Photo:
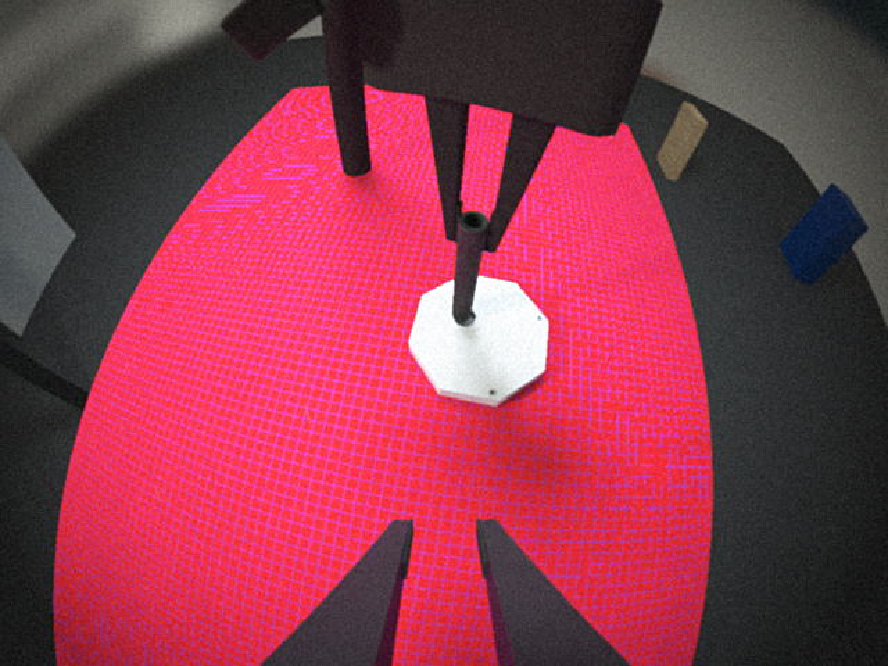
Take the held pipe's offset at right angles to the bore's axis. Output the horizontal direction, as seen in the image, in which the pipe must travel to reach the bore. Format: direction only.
right

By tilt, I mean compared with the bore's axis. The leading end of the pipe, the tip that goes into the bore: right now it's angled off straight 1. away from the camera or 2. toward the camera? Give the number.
1

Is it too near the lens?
No

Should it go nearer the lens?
Yes
